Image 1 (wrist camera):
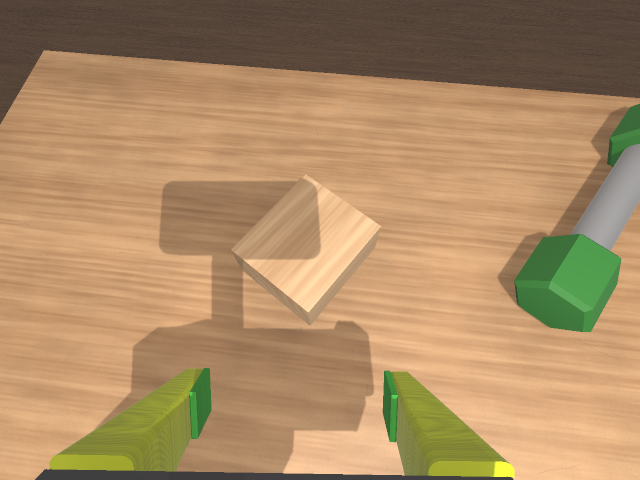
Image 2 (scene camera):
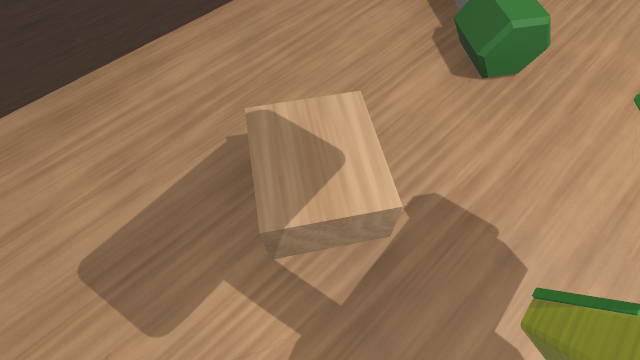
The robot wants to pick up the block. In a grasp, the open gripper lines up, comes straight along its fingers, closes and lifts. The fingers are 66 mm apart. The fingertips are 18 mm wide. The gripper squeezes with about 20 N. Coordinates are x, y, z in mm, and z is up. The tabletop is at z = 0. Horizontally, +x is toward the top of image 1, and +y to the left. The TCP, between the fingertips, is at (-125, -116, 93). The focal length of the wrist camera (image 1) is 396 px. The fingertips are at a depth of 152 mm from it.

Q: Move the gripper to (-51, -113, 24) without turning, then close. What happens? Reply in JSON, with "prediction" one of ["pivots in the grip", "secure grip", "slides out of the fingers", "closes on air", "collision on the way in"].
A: {"prediction": "collision on the way in"}

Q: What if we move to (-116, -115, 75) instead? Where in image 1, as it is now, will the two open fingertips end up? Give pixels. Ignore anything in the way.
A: (220, 370) and (373, 372)

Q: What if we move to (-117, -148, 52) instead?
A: (299, 378) and (435, 380)
